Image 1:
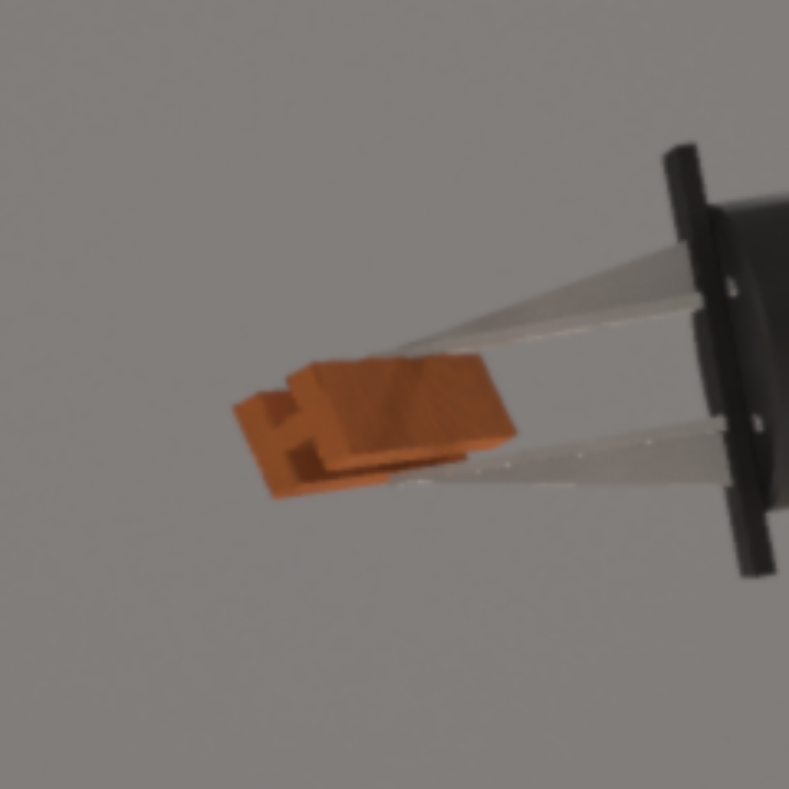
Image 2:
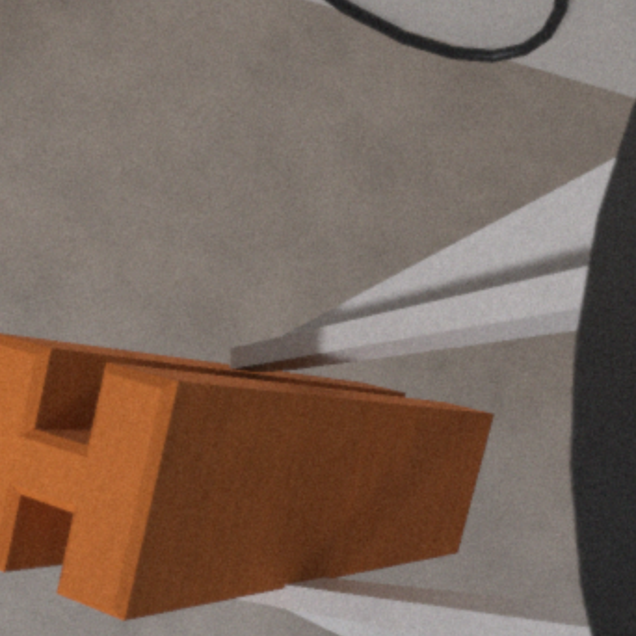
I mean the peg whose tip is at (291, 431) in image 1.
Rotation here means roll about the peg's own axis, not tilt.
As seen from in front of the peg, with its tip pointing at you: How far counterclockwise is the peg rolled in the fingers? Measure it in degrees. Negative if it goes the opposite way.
16
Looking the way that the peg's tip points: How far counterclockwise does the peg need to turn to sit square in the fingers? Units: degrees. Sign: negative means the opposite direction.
16
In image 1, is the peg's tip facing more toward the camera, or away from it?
toward
